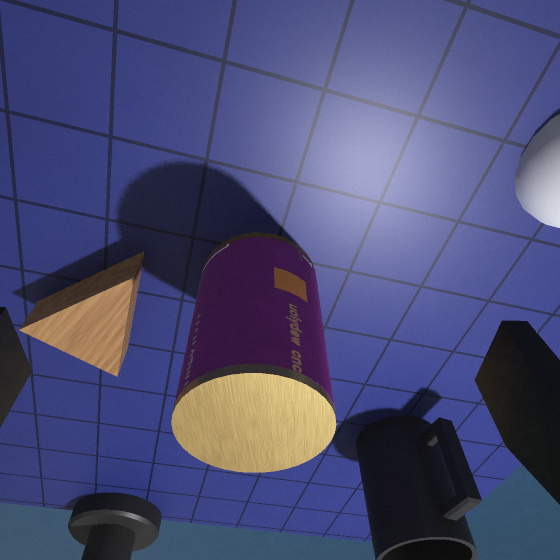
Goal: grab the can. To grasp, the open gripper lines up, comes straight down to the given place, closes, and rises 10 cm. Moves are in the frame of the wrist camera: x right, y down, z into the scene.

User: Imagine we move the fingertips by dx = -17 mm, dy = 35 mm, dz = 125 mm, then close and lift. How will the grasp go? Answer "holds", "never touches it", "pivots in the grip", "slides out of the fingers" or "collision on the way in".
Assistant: holds

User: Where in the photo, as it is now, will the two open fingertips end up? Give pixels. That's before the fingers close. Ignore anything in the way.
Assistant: (131, 377) and (340, 381)

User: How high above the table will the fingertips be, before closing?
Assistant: 81 mm

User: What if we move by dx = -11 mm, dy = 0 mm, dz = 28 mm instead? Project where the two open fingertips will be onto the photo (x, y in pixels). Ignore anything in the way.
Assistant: (38, 327) and (404, 336)
